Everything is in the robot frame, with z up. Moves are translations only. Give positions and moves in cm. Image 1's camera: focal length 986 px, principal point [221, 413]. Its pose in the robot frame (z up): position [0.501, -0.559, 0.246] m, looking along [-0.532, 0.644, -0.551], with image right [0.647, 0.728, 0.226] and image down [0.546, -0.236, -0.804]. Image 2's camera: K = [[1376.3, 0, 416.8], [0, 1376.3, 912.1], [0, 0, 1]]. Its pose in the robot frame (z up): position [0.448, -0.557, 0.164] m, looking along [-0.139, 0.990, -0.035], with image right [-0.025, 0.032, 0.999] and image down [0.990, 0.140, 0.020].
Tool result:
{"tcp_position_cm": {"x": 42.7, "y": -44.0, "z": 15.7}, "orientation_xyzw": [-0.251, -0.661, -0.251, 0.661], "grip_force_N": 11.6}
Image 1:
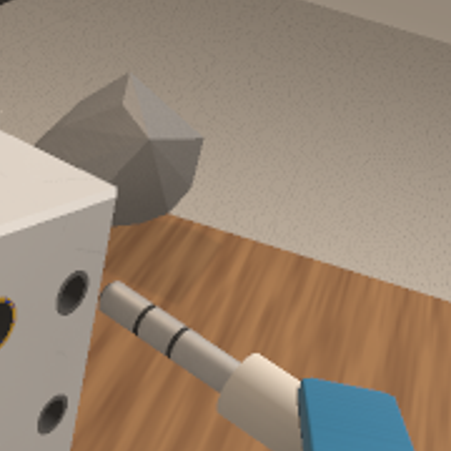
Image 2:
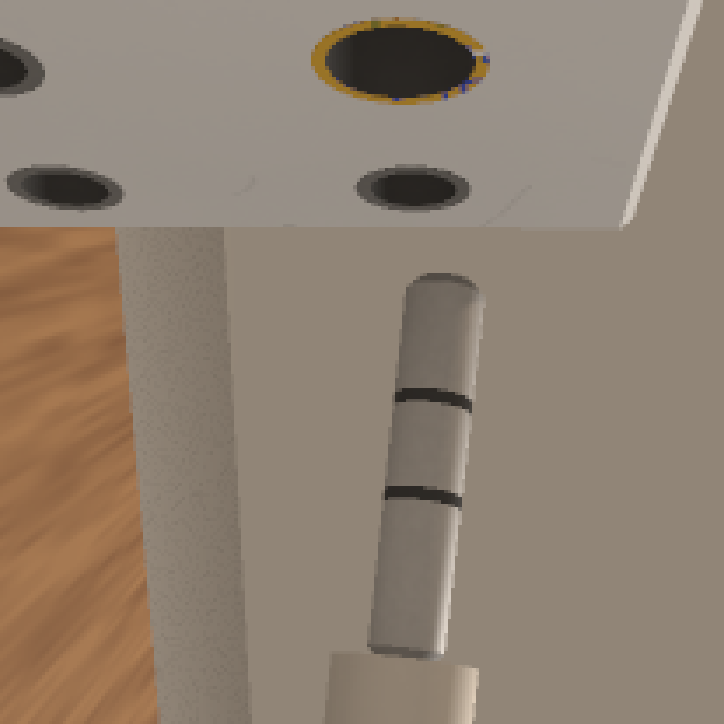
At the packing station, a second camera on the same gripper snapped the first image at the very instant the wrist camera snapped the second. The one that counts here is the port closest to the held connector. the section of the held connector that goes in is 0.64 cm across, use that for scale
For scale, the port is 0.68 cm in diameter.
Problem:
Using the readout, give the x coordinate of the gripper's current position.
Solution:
42.7

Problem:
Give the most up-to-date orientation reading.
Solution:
[-0.251, -0.661, -0.251, 0.661]
